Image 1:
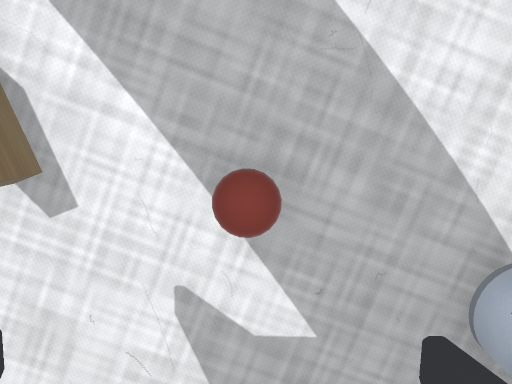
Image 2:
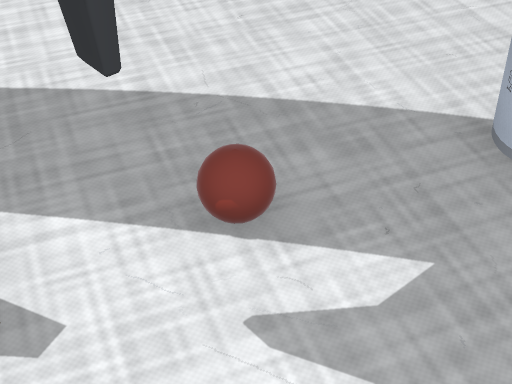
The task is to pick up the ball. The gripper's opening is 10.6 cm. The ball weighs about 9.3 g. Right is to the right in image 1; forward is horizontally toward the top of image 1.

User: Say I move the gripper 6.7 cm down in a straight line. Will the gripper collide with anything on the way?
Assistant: No
